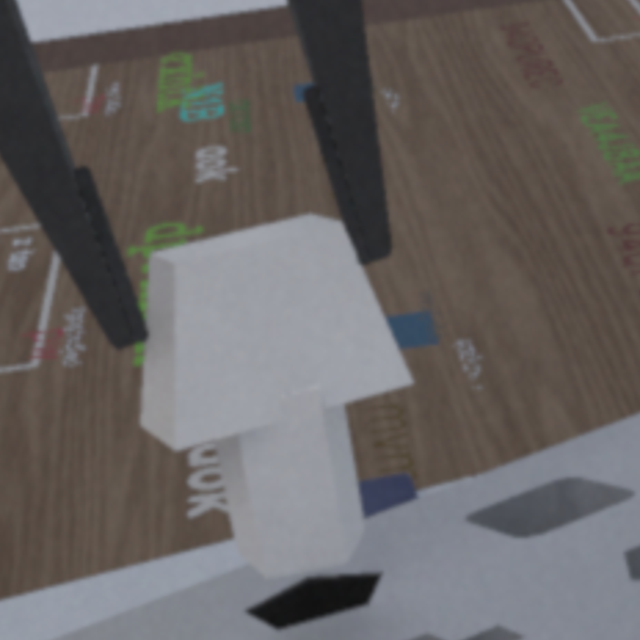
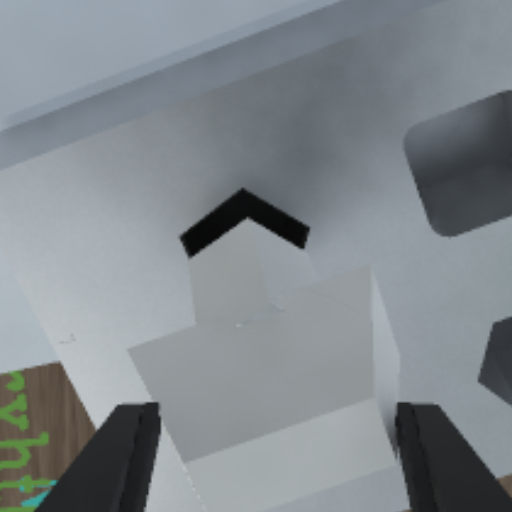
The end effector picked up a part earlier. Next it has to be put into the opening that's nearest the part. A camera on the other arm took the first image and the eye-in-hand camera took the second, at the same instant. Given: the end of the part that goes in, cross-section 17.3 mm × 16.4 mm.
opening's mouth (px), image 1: (316, 598)
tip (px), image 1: (303, 552)
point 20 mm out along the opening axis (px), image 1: (277, 456)
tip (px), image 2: (247, 270)
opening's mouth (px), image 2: (246, 251)
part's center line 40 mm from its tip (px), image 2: (290, 456)
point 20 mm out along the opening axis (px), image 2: (251, 316)
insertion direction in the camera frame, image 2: [-0.07, -0.35, 0.93]
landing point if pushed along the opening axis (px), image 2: (246, 251)
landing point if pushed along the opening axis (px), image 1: (316, 598)

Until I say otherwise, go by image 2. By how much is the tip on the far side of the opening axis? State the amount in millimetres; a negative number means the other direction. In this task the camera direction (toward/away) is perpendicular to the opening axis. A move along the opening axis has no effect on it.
0.0

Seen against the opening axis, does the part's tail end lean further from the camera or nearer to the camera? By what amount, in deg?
further, 4 degrees

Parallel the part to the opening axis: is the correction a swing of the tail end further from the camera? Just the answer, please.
no

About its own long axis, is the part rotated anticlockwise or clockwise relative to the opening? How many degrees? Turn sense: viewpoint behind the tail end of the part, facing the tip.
clockwise, 3 degrees

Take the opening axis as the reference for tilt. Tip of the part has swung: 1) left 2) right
1
